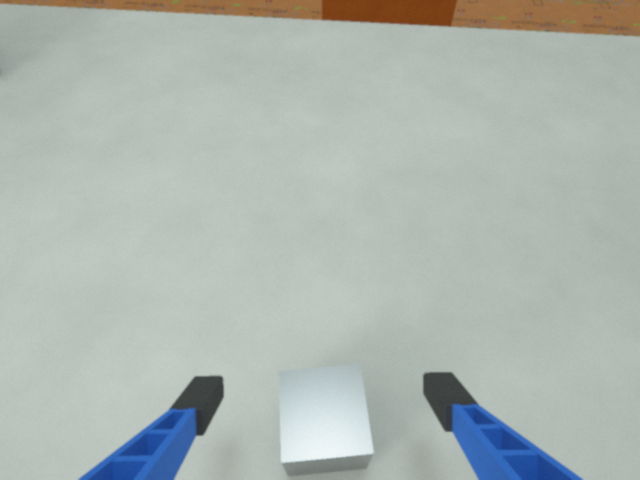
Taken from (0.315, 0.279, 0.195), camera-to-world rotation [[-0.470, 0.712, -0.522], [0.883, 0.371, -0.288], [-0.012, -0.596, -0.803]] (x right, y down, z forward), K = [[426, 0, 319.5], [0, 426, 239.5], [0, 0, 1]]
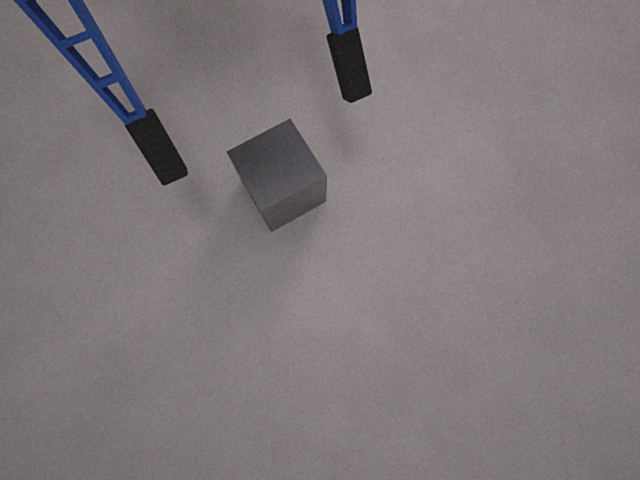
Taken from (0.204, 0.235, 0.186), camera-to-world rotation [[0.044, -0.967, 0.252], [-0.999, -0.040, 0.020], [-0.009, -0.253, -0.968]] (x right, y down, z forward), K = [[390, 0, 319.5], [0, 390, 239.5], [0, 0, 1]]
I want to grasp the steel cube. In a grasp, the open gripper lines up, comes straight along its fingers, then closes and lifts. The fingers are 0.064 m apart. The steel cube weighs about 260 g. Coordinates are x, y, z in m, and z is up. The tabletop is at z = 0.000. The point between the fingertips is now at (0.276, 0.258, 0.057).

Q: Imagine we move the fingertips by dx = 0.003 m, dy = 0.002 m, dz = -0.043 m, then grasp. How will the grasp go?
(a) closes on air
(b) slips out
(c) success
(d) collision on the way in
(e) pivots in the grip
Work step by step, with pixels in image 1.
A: Open fingertips: (244, 431) and (405, 428)
Their height above the table: 0.014 m
Way in: clear.
The fingers overlap it by 0.023 m from their tips.
Width at the pads: 0.032 m
Once gripped, the pads press on it head-on.
Weight: about 260 g
Center of mass: (323, 421)
The pads can hold that.
Answer: c

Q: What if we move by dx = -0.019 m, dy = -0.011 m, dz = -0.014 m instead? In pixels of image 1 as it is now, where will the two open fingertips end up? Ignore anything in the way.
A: (236, 338) and (404, 336)

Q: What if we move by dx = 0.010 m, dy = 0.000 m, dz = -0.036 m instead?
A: (226, 441) and (396, 438)

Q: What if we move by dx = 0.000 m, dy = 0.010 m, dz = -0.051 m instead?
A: (267, 438) and (423, 435)

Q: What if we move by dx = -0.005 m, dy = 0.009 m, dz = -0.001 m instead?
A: (255, 388) and (453, 384)

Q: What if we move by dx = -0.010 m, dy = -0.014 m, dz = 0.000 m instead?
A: (206, 341) and (392, 338)

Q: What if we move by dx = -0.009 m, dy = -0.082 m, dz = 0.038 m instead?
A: (5, 201) and (206, 198)
